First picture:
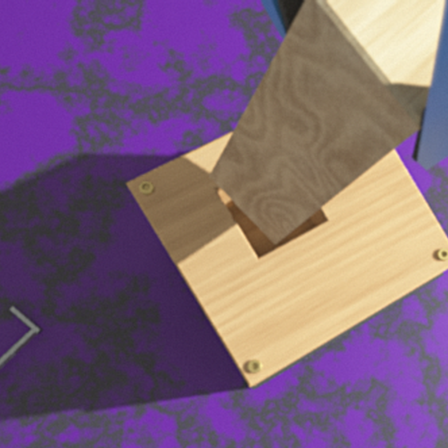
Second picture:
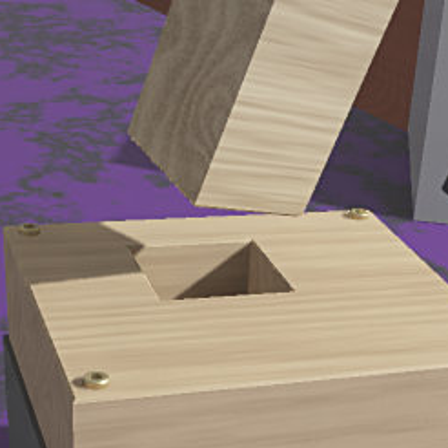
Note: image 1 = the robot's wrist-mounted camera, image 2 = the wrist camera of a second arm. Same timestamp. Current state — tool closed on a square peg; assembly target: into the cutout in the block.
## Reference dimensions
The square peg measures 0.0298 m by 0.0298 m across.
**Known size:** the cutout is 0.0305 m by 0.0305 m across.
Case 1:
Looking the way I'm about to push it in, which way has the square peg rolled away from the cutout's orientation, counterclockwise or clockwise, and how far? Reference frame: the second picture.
Counterclockwise, 17°.
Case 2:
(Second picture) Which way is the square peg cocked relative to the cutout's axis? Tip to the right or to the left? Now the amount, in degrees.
18 degrees left
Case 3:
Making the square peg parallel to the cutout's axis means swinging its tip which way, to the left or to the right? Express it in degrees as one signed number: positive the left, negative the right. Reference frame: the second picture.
-18
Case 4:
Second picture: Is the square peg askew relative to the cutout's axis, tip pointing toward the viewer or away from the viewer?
Away
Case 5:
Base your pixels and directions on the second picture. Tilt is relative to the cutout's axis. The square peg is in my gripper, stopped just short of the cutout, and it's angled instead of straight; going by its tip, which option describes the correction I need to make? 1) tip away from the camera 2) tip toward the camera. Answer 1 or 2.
2
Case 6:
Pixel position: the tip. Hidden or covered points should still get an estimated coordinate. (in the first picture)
(271, 184)
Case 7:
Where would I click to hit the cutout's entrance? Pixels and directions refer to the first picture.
(272, 204)
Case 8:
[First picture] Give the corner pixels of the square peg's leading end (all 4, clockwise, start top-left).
(212, 177), (269, 129), (325, 191), (274, 241)
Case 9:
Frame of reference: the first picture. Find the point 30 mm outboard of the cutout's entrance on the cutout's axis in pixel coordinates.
(270, 176)
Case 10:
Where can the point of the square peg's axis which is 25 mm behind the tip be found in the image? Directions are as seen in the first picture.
(296, 156)
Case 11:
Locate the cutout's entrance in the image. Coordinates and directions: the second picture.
(208, 267)
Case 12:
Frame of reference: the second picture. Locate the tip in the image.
(214, 178)
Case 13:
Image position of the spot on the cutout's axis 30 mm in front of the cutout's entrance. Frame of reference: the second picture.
(214, 138)
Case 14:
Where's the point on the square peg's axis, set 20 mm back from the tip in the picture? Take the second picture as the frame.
(247, 93)
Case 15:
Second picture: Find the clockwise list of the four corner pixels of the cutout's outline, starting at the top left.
(128, 246), (251, 239), (292, 290), (160, 299)
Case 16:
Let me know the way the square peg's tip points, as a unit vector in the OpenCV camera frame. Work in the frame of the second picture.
[-0.40, 0.75, 0.53]
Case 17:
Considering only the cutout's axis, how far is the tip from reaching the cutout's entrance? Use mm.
21.2 mm
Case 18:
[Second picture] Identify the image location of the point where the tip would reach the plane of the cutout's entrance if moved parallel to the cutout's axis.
(210, 267)
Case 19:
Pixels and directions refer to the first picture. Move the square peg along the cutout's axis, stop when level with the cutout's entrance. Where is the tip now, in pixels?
(273, 204)
